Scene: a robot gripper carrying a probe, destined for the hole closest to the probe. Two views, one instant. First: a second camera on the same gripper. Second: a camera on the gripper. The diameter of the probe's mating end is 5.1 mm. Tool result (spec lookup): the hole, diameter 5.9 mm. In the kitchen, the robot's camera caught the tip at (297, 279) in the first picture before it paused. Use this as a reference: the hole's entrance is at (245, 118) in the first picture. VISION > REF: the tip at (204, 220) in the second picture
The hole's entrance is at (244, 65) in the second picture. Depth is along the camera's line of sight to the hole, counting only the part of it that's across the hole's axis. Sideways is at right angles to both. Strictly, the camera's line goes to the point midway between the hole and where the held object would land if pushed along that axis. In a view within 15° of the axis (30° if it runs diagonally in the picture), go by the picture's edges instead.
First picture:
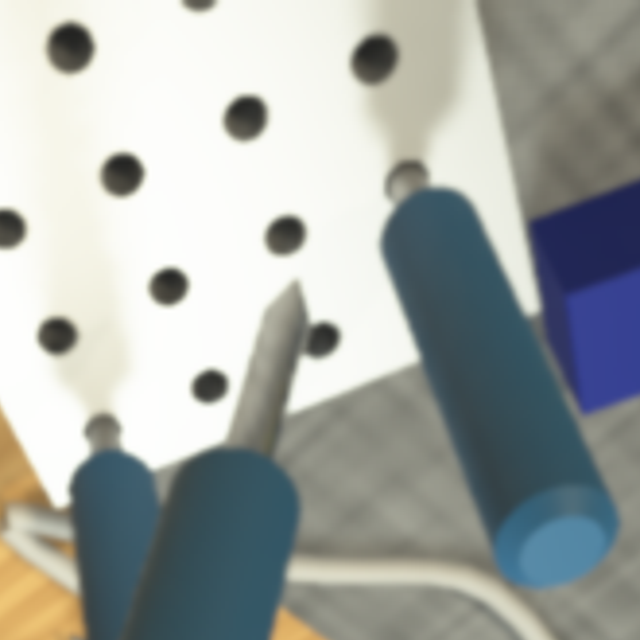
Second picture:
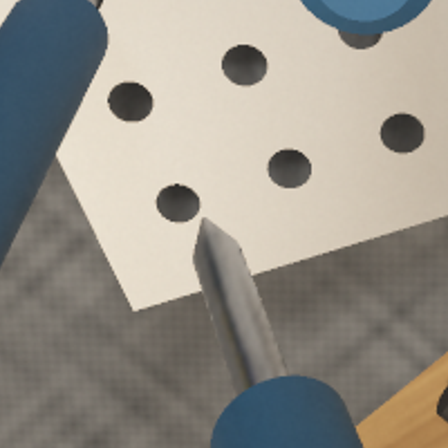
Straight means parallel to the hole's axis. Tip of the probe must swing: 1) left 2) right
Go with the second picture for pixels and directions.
2
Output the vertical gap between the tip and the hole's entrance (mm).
37.8
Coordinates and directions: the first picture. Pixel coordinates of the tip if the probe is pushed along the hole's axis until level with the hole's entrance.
(244, 110)
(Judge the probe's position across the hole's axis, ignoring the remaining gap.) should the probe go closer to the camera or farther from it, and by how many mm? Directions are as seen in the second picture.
closer to the camera, 0.9 mm
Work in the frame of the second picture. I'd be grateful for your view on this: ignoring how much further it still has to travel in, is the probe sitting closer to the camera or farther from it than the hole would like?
farther
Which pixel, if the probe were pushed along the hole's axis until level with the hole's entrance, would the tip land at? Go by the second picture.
(246, 72)
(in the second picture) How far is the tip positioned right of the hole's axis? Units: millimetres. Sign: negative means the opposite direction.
+0.4
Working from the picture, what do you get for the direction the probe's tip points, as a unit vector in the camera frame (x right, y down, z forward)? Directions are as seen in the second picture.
[-0.32, -0.36, 0.88]
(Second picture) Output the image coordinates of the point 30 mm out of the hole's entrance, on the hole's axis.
(212, 177)
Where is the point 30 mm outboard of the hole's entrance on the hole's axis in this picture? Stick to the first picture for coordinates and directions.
(286, 249)
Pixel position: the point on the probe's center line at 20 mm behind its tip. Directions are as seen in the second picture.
(240, 322)
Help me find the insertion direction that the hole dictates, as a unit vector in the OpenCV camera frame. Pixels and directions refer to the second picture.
[-0.01, -0.37, 0.93]
